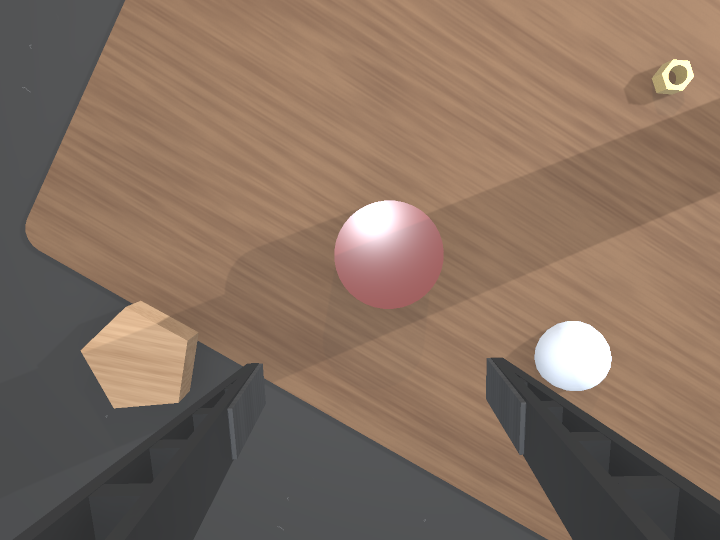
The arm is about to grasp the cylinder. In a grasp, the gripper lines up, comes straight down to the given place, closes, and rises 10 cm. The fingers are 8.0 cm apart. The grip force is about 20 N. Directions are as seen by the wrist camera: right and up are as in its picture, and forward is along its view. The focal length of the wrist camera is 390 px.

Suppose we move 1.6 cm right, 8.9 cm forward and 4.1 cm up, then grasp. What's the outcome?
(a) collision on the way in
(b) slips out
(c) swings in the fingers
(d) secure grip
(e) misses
d

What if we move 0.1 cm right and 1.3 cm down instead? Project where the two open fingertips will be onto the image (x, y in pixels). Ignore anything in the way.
[266, 418] and [487, 414]

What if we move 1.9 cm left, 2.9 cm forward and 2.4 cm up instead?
[237, 310] and [420, 305]
